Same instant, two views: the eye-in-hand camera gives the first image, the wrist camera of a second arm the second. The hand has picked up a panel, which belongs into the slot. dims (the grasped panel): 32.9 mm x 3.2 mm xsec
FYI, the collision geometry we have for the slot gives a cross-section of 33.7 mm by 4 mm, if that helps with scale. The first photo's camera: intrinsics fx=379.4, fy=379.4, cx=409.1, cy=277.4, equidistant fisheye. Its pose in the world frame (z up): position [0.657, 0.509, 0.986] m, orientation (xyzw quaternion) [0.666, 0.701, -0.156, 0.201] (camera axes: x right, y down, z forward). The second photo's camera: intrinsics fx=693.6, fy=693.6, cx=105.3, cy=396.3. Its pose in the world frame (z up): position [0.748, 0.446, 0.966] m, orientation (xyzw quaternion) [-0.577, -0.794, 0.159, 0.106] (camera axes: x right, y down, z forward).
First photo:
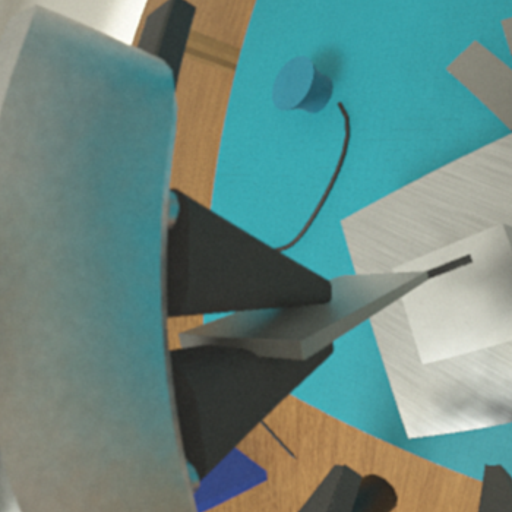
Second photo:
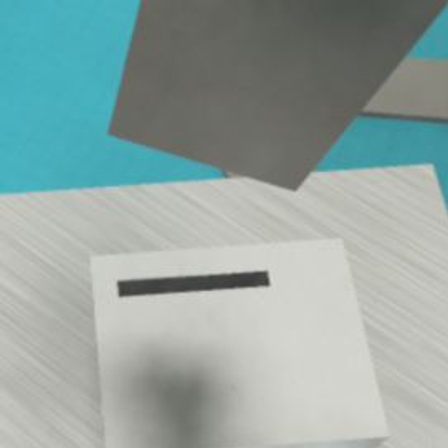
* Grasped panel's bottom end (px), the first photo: (383, 277)
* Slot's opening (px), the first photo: (438, 270)
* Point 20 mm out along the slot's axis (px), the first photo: (416, 272)
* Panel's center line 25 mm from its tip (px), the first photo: (352, 291)
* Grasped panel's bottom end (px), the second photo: (203, 156)
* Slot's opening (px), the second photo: (193, 283)
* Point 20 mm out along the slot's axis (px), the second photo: (204, 229)
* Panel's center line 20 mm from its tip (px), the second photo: (244, 76)
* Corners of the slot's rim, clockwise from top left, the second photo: (117, 280), (267, 270), (270, 285), (118, 296)
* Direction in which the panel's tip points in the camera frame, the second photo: [-0.14, 0.22, 0.97]
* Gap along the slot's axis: 41 mm
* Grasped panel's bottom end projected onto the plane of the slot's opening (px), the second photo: (182, 284)
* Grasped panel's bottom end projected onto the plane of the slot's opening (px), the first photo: (433, 273)
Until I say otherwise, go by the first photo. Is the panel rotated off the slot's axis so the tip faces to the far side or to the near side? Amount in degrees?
11° to the far side
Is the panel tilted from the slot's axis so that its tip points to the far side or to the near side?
Far side
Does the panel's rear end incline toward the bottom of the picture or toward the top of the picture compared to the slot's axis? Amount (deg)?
7° down
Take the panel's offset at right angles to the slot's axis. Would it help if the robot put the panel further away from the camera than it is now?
No
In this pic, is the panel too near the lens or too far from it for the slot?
Too far
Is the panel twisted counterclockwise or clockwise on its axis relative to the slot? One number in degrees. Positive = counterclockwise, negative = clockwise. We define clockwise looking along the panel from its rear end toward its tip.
-17
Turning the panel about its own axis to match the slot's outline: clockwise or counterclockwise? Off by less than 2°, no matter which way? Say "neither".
Counterclockwise
